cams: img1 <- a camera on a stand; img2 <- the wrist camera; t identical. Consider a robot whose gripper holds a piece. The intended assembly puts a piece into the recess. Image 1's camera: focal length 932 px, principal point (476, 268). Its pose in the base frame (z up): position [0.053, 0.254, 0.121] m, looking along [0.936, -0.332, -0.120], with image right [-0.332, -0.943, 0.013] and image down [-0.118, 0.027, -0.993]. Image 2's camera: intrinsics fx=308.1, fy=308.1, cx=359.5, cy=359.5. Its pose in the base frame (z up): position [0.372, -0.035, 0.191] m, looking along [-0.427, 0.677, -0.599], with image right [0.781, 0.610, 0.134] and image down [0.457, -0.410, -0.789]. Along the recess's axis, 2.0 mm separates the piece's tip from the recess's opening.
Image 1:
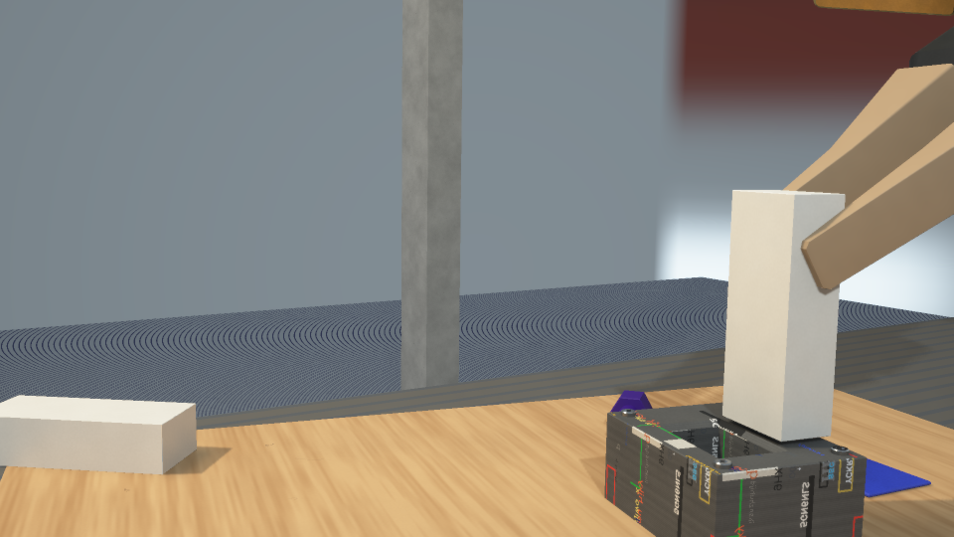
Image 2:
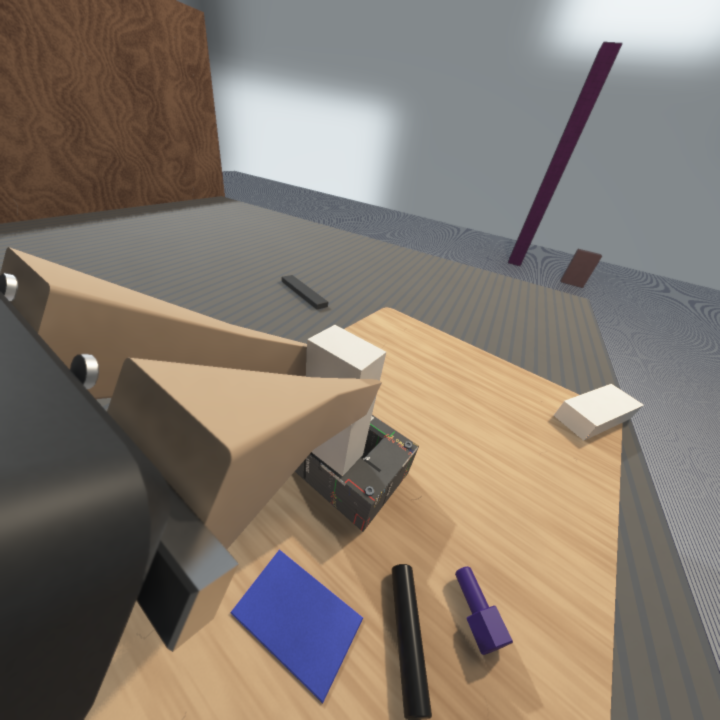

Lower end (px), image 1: (774, 425)
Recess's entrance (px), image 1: (719, 437)
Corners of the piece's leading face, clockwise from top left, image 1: (722, 415), (768, 411), (830, 436), (781, 442)
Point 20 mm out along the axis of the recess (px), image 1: (722, 377)
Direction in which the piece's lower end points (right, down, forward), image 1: [-0.01, 0.99, 0.12]
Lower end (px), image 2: (332, 450)
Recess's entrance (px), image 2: (354, 431)
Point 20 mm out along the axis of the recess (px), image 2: (358, 410)
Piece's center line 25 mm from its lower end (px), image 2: (336, 422)
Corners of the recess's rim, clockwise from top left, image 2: (324, 427), (345, 410), (383, 436), (364, 457)
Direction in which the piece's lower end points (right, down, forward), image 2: [-0.13, 0.79, 0.60]
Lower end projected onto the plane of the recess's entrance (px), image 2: (332, 452)
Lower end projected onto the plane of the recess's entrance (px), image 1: (774, 431)

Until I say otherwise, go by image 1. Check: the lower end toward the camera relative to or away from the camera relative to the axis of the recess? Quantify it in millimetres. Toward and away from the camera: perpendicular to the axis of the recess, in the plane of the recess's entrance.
Away, 13 mm

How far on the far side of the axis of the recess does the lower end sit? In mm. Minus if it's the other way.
+13

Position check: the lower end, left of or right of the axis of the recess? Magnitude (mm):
Right, 17 mm

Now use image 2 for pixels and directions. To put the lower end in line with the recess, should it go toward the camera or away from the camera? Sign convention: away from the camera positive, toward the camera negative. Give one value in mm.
+18
